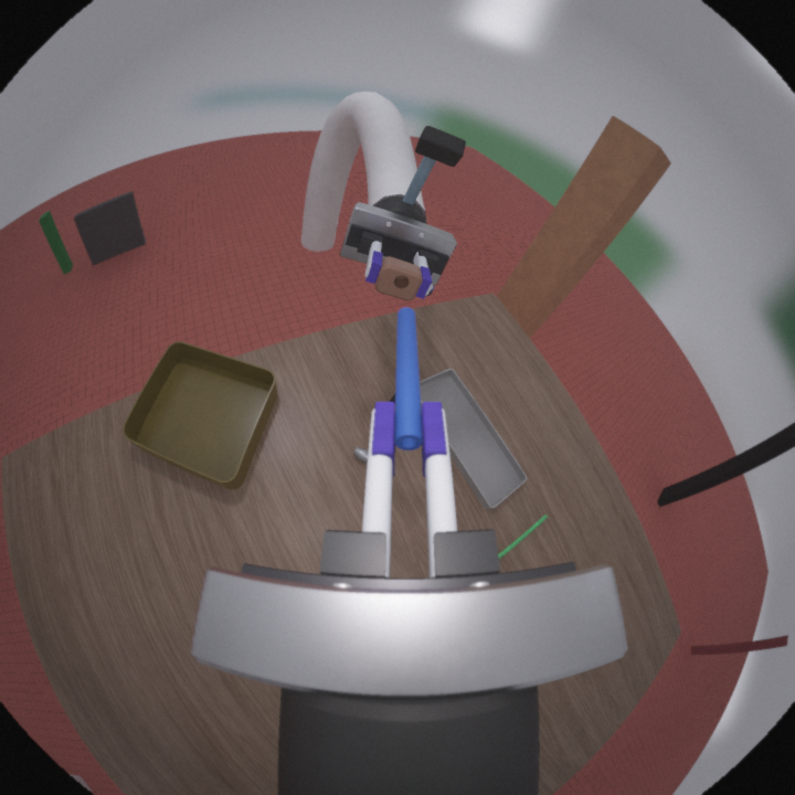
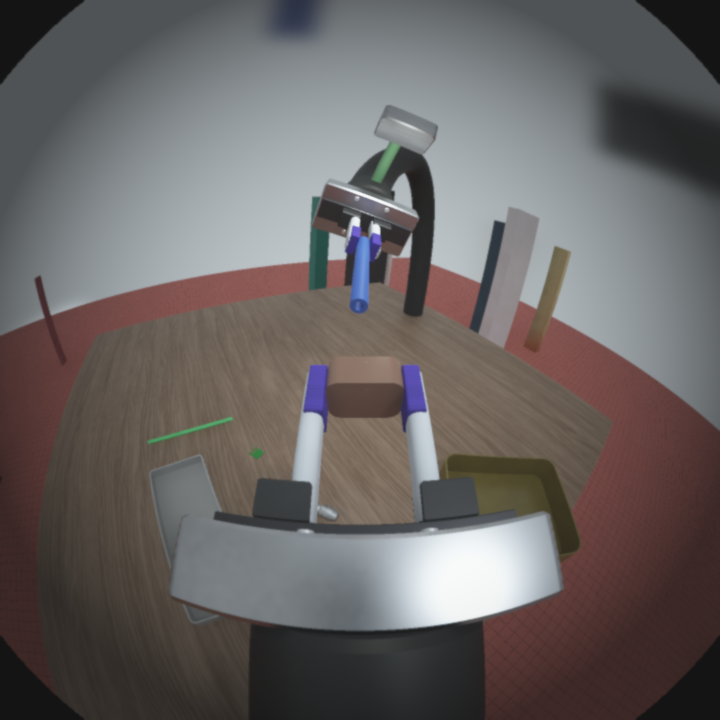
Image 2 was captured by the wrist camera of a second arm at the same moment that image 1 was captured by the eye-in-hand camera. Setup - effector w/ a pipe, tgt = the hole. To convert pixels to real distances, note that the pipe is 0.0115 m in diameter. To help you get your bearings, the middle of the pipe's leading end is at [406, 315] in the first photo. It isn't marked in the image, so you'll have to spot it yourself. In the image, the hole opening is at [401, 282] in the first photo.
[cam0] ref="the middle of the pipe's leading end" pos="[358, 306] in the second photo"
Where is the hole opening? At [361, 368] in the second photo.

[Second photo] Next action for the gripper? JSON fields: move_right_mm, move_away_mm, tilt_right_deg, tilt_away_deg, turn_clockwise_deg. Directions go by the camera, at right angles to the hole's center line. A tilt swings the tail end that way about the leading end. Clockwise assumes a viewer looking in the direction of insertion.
{"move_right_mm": 1.5, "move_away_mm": 1.9, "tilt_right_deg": -2, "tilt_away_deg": 2, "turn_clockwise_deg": 0}
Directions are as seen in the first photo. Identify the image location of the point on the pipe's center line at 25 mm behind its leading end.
[406, 336]
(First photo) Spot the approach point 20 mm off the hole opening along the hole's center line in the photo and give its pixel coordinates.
[402, 294]
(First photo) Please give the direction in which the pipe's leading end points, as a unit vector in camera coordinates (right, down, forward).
[0.01, -0.71, 0.70]
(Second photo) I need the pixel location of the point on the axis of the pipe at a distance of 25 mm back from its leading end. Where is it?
[360, 284]
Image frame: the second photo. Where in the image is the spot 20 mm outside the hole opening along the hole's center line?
[361, 341]
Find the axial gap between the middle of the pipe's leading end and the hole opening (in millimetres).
50
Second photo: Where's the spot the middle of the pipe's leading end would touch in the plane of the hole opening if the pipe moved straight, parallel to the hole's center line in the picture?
[358, 365]
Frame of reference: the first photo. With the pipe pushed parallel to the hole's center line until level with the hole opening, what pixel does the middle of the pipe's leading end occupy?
[404, 280]
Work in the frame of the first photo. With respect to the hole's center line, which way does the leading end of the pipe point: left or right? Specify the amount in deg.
1° right
